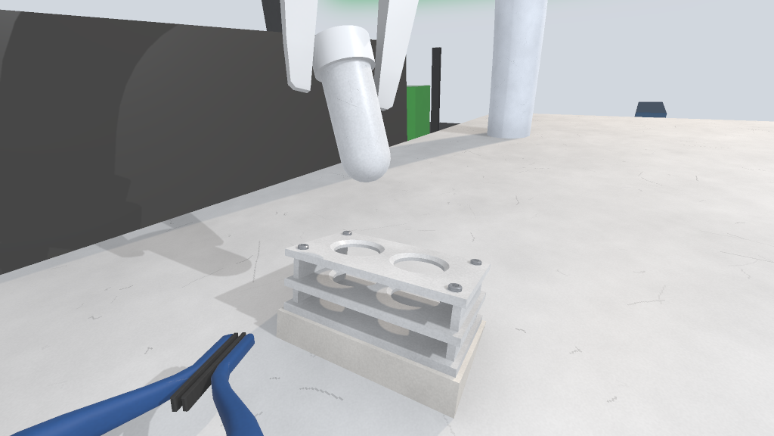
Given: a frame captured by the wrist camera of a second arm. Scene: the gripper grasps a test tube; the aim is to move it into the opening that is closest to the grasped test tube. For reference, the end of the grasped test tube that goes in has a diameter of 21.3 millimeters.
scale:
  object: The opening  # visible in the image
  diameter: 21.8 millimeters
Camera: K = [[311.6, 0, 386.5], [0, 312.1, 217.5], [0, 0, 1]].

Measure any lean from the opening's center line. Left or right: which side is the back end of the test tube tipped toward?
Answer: Left

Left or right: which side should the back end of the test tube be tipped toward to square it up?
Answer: Right

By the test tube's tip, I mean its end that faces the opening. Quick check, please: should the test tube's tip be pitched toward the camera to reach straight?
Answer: No

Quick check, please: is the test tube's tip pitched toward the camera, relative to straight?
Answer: Yes

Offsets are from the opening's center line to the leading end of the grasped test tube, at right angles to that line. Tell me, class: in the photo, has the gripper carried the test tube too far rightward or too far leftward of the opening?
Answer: It has carried it too far rightward.

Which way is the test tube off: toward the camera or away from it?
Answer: Toward the camera, 7 mm.

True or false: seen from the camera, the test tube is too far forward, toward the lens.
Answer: True

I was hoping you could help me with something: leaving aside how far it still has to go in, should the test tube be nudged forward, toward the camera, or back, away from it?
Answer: back
